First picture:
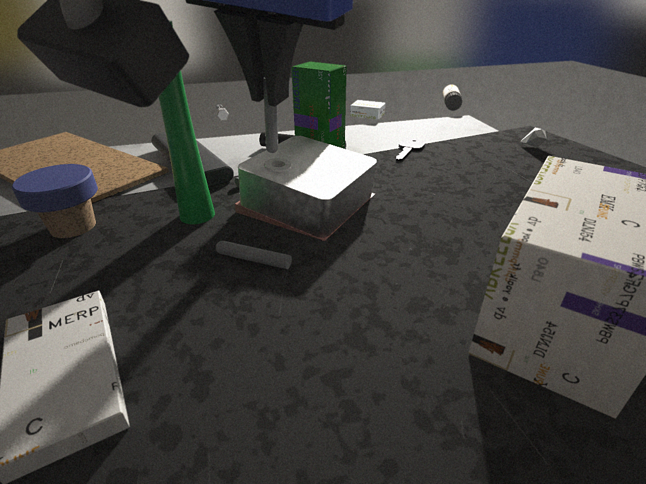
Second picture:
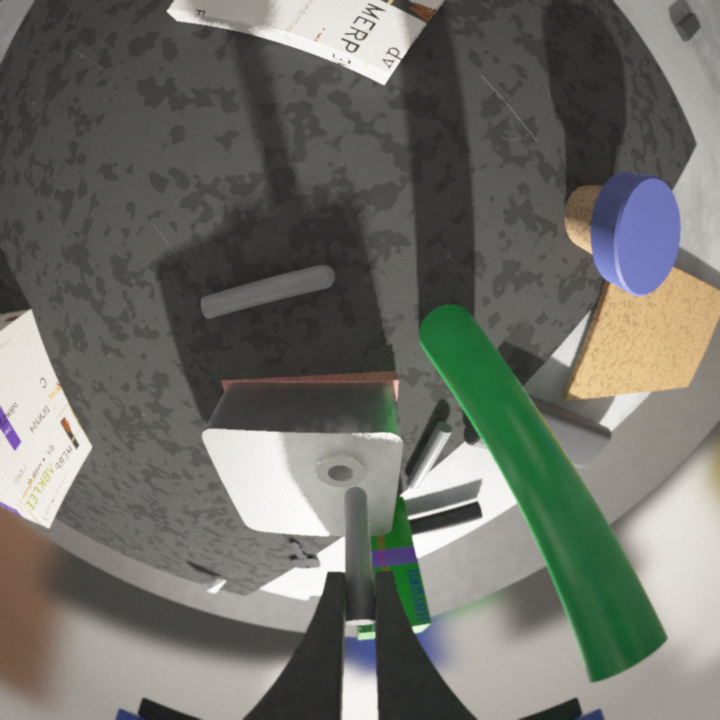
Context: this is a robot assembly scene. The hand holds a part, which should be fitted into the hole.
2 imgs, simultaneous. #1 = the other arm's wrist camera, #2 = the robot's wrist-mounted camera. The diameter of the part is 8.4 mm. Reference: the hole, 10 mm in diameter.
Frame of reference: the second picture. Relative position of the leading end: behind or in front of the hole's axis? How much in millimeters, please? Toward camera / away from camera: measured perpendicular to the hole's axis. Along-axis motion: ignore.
0 mm

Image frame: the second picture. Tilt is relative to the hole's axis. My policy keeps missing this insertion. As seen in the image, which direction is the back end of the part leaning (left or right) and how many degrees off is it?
Right, 2 degrees

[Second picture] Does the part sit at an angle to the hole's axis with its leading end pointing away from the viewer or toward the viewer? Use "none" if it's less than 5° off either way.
none
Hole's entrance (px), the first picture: (278, 163)
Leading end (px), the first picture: (272, 152)
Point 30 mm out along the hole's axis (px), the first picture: (278, 121)
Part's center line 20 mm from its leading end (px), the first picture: (271, 124)
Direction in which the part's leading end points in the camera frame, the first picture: [-0.04, 0.82, 0.57]
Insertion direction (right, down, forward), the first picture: [-0.07, 0.80, 0.59]
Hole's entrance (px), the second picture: (340, 473)
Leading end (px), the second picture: (355, 488)
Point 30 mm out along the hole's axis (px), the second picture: (337, 545)
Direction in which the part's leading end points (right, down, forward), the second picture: [-0.04, -0.53, 0.85]
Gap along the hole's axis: 7 mm
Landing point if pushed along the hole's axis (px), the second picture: (355, 474)
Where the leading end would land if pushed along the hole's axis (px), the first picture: (272, 161)
